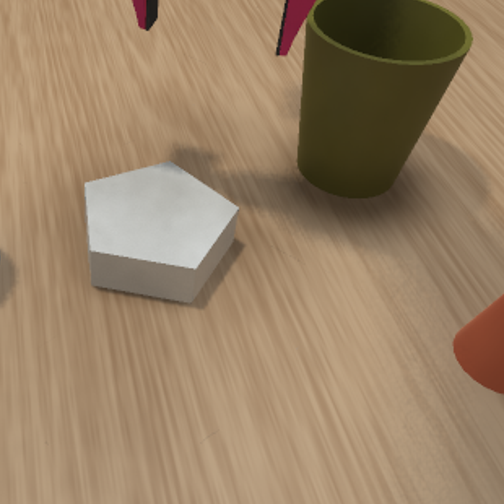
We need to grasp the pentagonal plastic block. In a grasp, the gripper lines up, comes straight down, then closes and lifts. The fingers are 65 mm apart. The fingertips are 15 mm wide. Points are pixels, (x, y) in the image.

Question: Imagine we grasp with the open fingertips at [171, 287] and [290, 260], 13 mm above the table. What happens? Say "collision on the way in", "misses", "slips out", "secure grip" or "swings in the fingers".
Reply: collision on the way in
